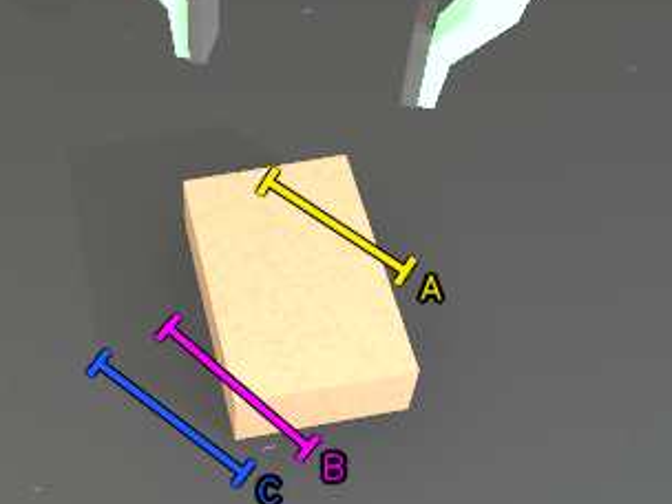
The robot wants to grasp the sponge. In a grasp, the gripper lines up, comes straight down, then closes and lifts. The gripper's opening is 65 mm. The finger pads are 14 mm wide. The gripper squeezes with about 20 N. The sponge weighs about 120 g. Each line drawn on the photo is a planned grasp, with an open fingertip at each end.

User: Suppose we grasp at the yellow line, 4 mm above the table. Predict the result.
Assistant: It slips out as the fingers close.
